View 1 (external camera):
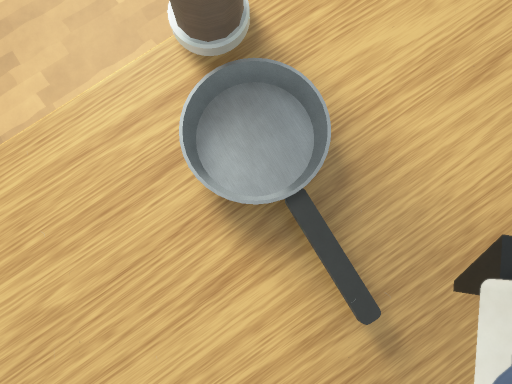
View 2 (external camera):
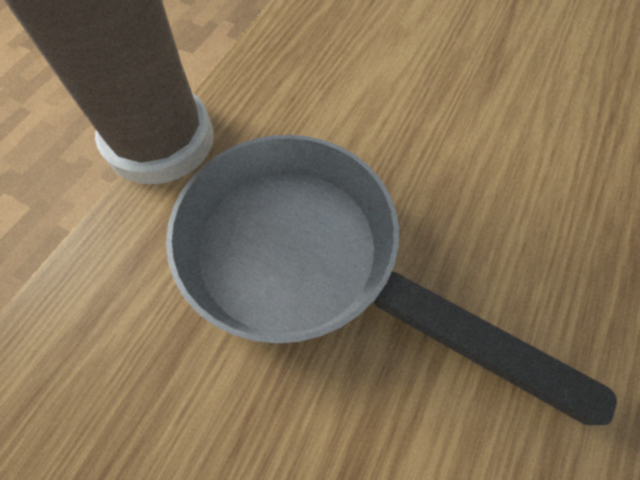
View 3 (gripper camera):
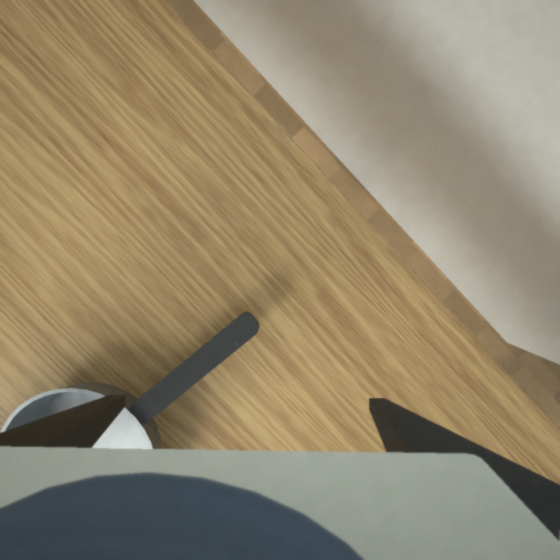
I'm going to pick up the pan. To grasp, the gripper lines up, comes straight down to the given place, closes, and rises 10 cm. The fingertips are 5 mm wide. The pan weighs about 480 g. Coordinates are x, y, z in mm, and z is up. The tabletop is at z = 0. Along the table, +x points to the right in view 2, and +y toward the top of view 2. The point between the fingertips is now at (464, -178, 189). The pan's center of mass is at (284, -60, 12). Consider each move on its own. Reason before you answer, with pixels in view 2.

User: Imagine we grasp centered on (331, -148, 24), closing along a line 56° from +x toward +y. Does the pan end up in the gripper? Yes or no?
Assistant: Open fingertips: (329, 459) and (418, 307)
Their height above the table: 24 mm
Way in: a finger hits the pan at (417, 301).
Answer: No

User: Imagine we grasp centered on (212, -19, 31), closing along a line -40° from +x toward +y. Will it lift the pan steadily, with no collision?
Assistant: Open fingertips: (151, 148) and (251, 226)
Their height above the table: 31 mm
Way in: clear.
The fingers overlap it by 5 mm from their tips.
Width at the pads: 5 mm
Once gripped, the pads press on it about 10° from head-on.
Weight: about 480 g
Center of mass: (300, 249), 87 mm horizontally from the middle of where it's gripped
That's more twist than the pads can resist.
Answer: No.
